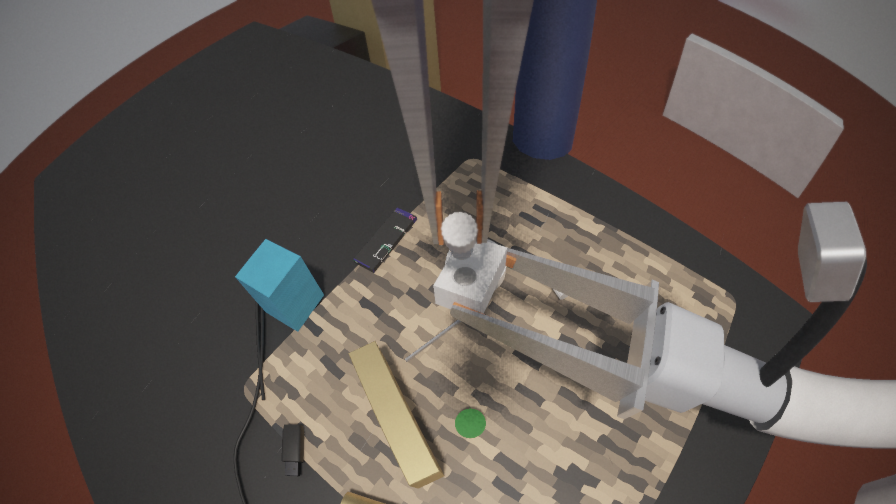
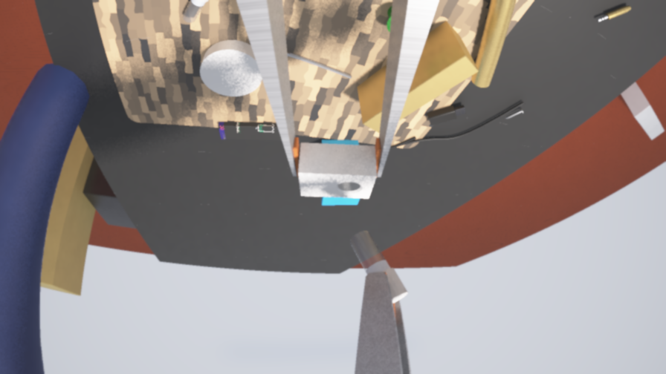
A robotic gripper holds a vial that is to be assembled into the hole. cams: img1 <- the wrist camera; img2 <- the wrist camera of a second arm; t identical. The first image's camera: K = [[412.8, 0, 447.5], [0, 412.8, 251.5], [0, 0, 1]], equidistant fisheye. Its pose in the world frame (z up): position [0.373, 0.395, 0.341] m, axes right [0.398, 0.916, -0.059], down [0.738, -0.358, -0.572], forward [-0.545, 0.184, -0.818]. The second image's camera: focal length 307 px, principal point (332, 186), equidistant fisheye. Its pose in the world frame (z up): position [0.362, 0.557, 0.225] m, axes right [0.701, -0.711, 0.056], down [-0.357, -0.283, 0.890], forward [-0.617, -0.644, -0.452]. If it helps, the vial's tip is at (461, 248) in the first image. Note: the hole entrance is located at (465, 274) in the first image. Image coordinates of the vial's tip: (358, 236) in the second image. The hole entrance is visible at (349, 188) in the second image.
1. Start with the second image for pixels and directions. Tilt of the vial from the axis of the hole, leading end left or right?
left
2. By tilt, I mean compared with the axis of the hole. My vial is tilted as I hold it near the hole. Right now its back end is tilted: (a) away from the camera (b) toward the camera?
b
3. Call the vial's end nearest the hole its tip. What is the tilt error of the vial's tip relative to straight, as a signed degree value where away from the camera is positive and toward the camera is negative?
+8°
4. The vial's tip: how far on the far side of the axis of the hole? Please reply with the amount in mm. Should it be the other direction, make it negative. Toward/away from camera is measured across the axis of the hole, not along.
0
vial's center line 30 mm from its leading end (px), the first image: (460, 233)
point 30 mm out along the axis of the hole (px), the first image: (464, 238)
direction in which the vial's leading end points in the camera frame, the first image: [0.06, 0.20, 0.98]
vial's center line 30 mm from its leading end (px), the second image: (386, 285)
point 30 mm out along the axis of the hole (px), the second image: (349, 240)
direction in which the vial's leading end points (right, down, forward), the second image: [-0.42, -0.73, 0.54]
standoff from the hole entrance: 28 mm
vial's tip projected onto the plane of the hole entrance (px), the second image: (358, 188)
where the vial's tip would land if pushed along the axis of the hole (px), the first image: (462, 282)
